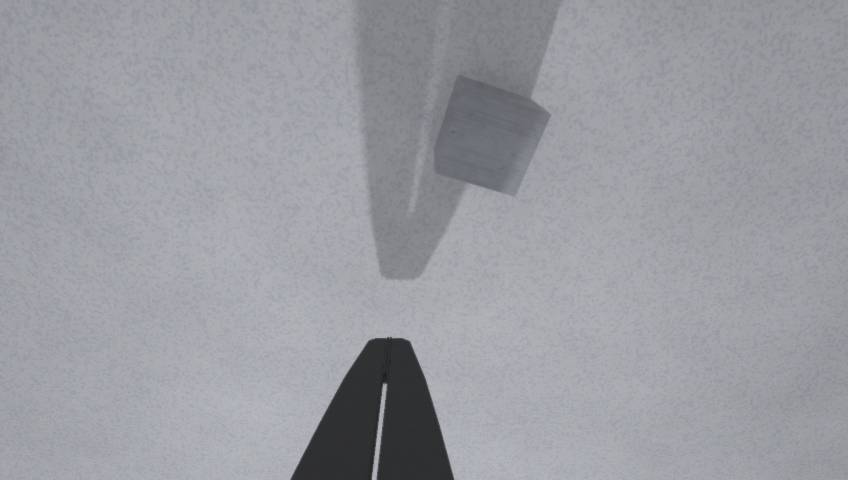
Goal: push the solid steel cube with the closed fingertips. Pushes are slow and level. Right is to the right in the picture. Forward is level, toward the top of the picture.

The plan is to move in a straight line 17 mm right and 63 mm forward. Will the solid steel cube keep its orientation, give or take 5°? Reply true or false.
false

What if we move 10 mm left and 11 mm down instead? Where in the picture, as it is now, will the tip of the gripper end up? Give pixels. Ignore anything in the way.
[362, 320]

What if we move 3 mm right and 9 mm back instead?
[400, 364]
